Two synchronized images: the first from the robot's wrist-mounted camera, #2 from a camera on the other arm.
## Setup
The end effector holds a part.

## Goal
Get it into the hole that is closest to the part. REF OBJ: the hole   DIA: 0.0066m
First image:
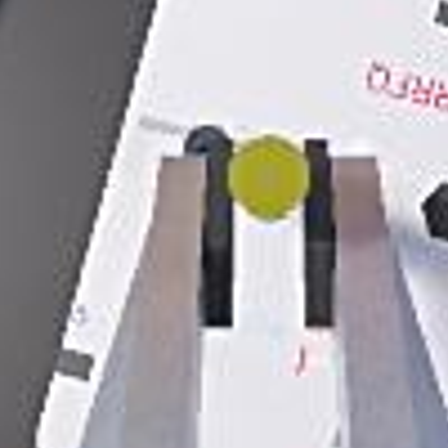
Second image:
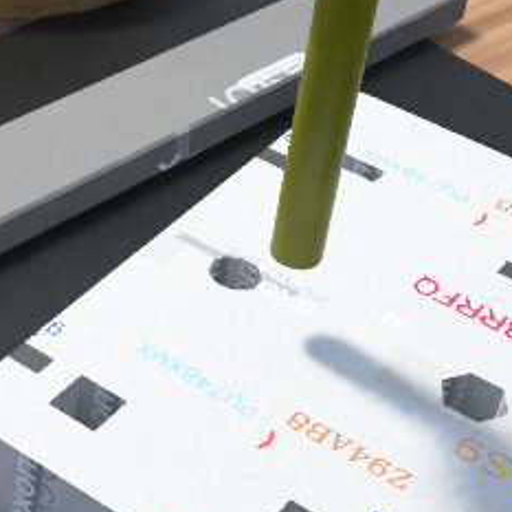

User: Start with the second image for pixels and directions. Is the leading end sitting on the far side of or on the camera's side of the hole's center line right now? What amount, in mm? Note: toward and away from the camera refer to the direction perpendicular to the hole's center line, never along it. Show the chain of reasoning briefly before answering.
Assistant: Leading end at [296, 251], hole at [236, 272]
Gap along the axis ≈ 11.6 mm
Pushed straight in, it lands at [279, 326]
Its miss has a component of 42.9 px towards the camera
Scale that way ≈ 5.1 px/mm
Offset = 42.9 / 5.1 = 8.4 mm
So: 8.4 mm to the camera's side

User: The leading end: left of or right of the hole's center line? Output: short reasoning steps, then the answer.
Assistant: Leading end at [296, 251], hole at [236, 272]
Gap along the axis ≈ 11.6 mm
Pushed straight in, it lands at [279, 326]
Its miss has a component of 53.5 px right
Scale that way ≈ 8.25 px/mm
Offset = 53.5 / 8.25 = 6.5 mm
So: Right

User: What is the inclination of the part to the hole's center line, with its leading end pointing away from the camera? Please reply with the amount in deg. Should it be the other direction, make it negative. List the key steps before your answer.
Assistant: Leading end at [296, 251]
30 mm back along its center line: [338, 39]
If it were straight, that would be at [347, 29]
The difference has a component of 10.7 px towards the camera
At about 4.68 px/mm, that's 10.7 / 4.68 = 2.3 mm
Its upper end leans asin(2.3 / 30) = 4° that way, so its leading end points away from the camera
So: 4
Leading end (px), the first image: [268, 197]
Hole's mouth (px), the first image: [208, 149]
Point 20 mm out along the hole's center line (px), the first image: [203, 127]
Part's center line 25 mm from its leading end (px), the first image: [268, 192]
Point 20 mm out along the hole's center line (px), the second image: [263, 141]
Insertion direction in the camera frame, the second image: [-0.07, 0.81, 0.58]
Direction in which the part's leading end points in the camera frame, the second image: [-0.02, 0.77, 0.64]
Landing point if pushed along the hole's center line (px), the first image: [267, 206]

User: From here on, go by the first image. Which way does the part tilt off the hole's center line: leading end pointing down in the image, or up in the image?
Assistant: Up

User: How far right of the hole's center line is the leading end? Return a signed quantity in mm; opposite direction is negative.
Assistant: 7.7

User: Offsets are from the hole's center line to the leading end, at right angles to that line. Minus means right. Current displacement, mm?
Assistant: -7.7 mm
